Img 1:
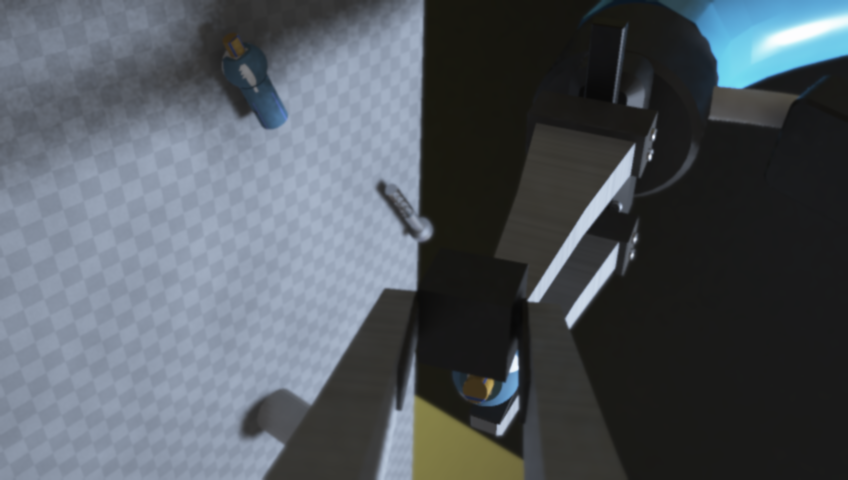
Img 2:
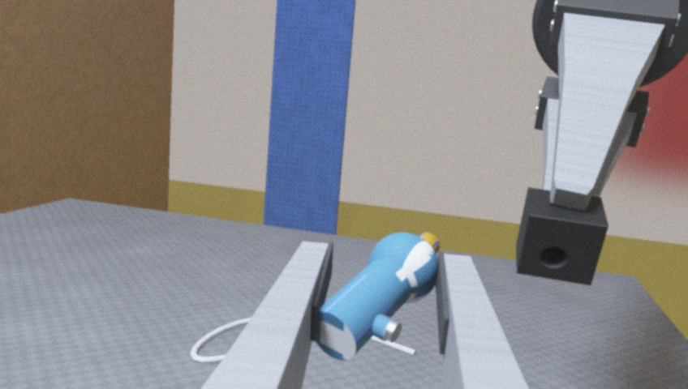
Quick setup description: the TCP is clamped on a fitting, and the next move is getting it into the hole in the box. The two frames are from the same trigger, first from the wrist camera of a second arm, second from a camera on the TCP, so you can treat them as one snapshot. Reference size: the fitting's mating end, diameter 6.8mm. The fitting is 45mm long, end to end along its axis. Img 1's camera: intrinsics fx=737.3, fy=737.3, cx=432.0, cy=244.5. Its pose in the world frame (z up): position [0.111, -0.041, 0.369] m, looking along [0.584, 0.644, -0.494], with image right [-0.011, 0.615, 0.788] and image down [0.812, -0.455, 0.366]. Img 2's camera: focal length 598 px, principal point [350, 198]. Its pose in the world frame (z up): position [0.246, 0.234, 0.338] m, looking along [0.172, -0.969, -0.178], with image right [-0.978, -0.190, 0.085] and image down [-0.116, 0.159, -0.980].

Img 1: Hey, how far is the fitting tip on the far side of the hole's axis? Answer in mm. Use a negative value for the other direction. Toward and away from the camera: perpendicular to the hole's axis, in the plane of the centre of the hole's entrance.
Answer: 32.3

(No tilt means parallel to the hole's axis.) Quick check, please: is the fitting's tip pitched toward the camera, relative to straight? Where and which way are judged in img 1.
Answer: Yes

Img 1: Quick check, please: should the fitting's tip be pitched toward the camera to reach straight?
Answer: No

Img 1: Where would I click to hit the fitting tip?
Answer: [475, 391]

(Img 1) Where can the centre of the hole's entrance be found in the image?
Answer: [471, 294]

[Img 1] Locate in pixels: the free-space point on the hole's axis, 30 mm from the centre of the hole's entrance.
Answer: [503, 227]

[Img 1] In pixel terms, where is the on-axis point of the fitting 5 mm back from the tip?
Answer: [479, 384]

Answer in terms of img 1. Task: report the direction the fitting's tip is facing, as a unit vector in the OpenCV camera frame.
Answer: [-0.27, 0.19, -0.94]

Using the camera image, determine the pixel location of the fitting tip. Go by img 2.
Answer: [429, 243]

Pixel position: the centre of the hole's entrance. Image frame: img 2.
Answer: [553, 257]

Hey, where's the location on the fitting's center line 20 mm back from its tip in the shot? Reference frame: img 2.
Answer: [391, 279]

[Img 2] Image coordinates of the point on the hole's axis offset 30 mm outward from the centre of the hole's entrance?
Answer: [560, 329]

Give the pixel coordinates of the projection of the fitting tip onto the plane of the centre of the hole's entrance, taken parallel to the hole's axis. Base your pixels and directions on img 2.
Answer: [431, 235]

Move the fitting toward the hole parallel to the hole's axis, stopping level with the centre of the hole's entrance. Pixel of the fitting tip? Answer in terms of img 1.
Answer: [471, 401]
